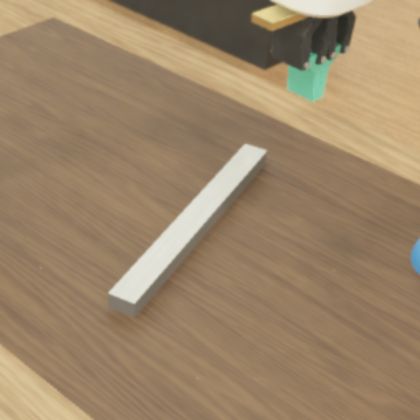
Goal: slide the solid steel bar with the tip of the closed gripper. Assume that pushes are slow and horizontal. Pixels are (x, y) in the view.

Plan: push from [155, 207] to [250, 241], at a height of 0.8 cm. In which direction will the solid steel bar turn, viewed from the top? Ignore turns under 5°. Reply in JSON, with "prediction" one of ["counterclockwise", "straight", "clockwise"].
{"prediction": "counterclockwise"}
